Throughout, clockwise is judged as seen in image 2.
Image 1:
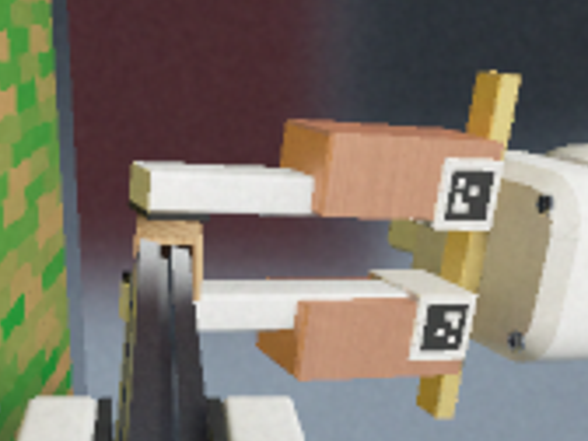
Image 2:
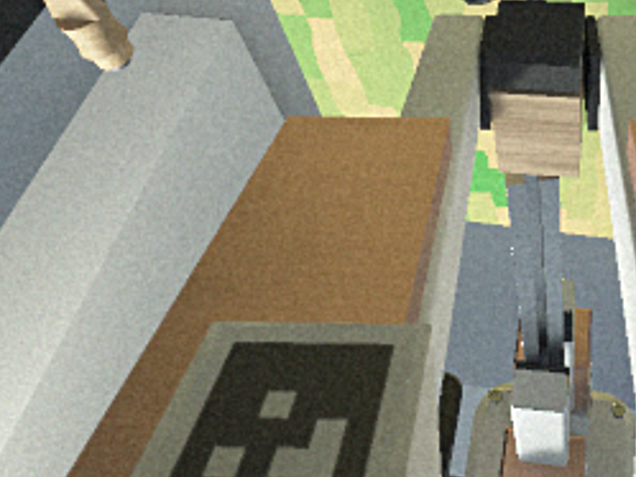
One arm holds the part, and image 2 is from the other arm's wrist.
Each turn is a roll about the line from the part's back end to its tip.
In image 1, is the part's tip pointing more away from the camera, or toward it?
Away
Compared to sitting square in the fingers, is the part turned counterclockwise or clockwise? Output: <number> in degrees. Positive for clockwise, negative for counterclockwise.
-15
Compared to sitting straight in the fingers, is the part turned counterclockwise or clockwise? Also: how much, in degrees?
15° counterclockwise
